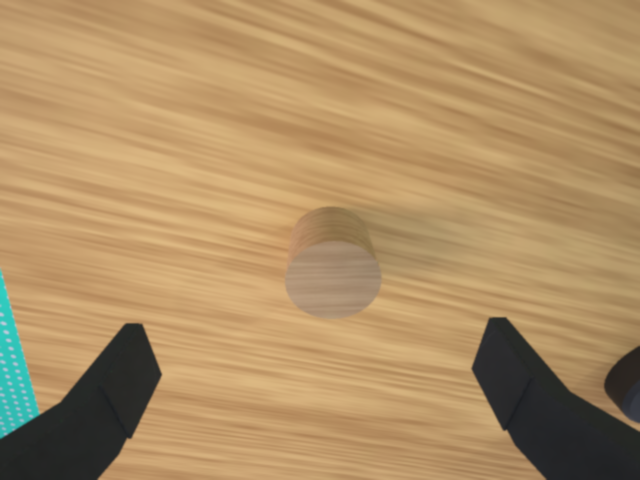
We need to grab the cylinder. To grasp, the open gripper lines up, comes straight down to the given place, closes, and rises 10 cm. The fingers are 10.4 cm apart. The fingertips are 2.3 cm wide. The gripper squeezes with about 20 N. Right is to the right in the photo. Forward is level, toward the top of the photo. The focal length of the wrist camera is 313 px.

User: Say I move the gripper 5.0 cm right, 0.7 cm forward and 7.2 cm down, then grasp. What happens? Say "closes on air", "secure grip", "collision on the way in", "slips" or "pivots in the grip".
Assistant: collision on the way in
